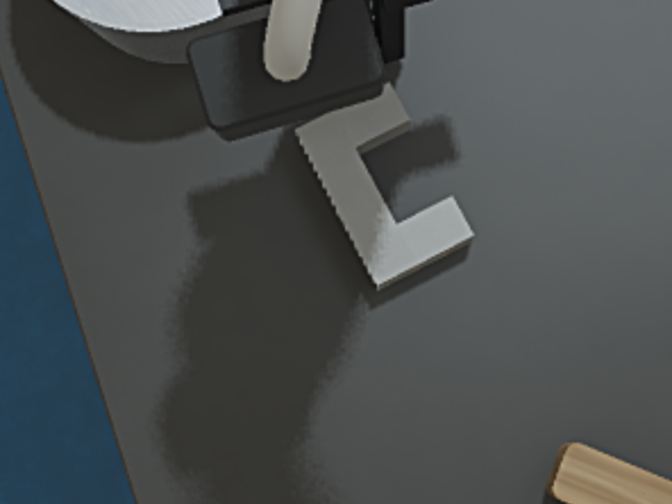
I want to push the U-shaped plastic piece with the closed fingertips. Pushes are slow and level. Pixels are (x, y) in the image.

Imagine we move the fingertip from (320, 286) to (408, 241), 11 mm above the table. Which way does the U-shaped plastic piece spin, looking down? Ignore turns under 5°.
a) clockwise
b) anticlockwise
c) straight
b
